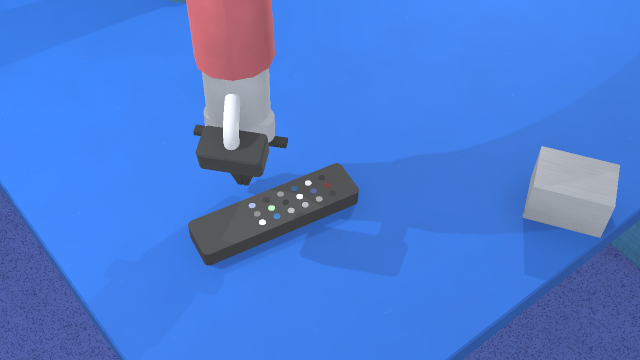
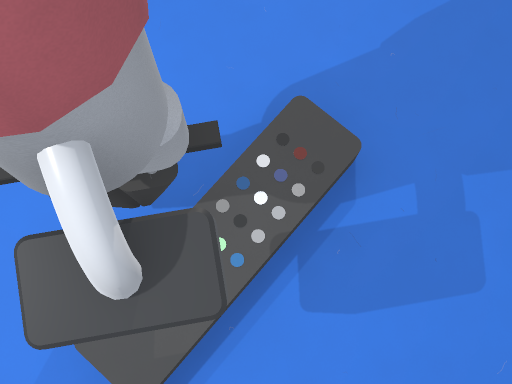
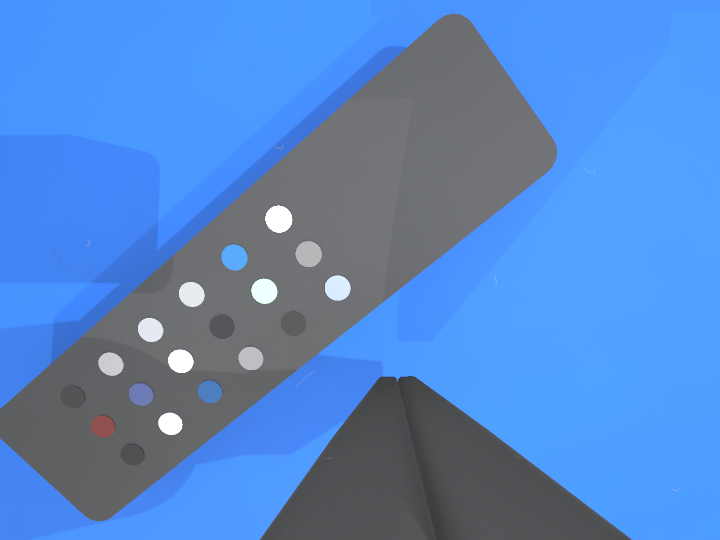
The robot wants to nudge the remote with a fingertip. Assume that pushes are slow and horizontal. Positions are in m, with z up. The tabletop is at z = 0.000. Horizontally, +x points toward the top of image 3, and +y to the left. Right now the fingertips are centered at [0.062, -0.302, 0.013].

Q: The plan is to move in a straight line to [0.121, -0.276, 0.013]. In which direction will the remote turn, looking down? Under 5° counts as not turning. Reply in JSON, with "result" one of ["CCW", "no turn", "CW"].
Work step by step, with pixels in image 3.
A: The push goes from [397, 393] to [306, 197].
In image 3, it goes mostly up.
The center of mass is at [263, 292]. Projected to the push's height, it's at [260, 295].
The push's line passes right of the center of mass.
Pushing up, right of the center of mass, turns it counterclockwise.
Answer: {"result": "CCW"}

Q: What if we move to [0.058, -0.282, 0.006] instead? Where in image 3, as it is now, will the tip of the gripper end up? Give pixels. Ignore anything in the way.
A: [333, 395]

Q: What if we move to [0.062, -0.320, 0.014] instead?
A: [457, 395]

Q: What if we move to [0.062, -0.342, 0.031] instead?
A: [564, 433]

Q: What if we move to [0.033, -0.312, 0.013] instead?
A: [426, 477]

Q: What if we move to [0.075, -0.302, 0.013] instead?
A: [398, 352]
